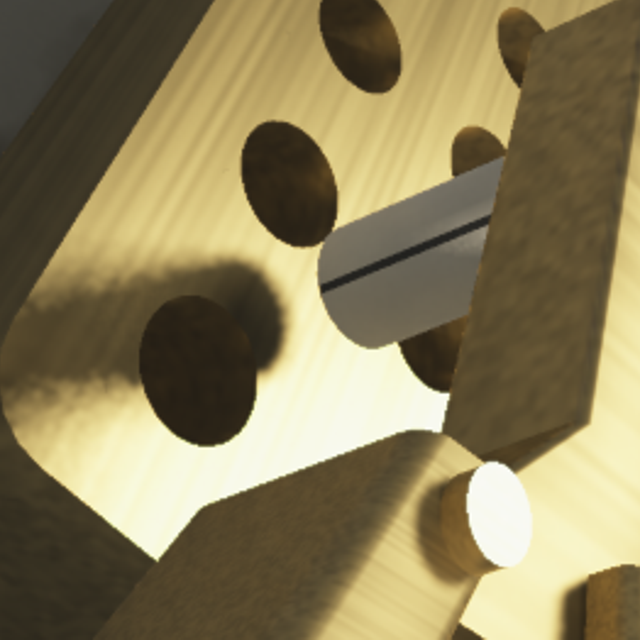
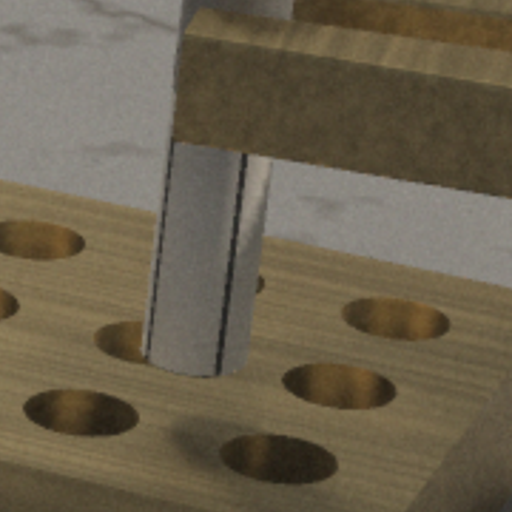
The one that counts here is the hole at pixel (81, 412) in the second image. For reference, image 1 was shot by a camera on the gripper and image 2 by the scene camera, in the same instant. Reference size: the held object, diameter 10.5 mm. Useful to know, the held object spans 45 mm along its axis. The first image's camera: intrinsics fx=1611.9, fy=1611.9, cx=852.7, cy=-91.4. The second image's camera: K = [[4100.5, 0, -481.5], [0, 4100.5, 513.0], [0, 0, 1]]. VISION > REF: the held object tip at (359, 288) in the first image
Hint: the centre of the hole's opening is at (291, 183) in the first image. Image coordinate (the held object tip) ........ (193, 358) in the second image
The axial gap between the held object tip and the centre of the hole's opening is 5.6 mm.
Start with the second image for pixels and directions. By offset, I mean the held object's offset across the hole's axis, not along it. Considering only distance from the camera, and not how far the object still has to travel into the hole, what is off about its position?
It is too far from the camera
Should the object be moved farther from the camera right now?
No
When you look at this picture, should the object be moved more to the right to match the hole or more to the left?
left
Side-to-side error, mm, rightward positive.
10.4 mm
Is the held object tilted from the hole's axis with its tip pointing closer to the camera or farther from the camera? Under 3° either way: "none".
none
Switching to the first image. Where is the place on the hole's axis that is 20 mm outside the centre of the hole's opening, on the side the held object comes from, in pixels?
(477, 100)
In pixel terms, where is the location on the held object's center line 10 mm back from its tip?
(456, 248)
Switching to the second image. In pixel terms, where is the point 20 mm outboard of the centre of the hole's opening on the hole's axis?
(101, 226)
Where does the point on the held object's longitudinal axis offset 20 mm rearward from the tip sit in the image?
(216, 170)
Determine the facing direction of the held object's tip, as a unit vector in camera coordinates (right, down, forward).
[-0.04, 0.90, 0.44]
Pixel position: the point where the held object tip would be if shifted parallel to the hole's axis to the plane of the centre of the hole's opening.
(187, 409)
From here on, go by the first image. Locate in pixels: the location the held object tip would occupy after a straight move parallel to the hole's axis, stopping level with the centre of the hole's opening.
(306, 309)
